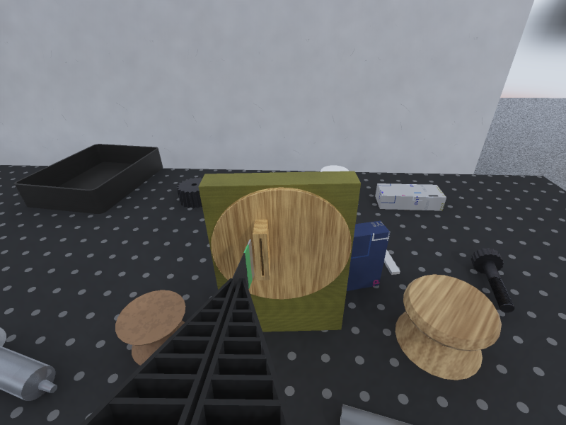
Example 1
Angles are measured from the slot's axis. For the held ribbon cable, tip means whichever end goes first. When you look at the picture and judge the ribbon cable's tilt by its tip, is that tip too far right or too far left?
The tip is too far right.
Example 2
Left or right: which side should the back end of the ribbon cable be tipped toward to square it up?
Right
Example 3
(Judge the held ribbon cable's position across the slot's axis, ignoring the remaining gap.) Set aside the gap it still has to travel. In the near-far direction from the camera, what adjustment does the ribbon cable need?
Move it farther from the camera.
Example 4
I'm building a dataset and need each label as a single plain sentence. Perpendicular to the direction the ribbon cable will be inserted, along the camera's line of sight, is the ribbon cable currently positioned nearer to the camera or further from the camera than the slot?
It is positioned nearer to the camera.
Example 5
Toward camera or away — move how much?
3.4 mm away from the camera.
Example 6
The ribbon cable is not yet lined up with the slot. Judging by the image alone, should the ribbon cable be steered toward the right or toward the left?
Toward the right
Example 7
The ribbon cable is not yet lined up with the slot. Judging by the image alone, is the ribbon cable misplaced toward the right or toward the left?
Toward the left
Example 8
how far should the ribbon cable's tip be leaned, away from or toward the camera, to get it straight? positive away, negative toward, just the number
+6°
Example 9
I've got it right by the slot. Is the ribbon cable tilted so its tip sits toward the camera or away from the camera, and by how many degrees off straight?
Tip toward the camera, 6°
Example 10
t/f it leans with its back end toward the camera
false
